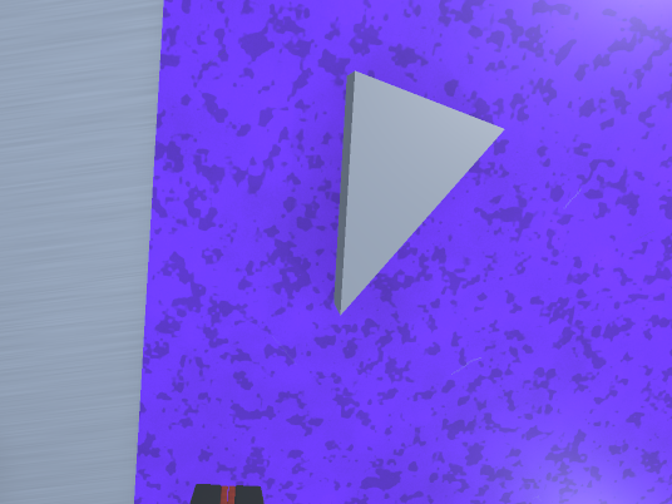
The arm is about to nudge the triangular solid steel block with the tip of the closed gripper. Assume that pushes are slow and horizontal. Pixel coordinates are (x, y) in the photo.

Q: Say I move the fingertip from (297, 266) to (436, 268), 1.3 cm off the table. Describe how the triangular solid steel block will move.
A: It slides, and turns counterclockwise by about 50° (seen from above).
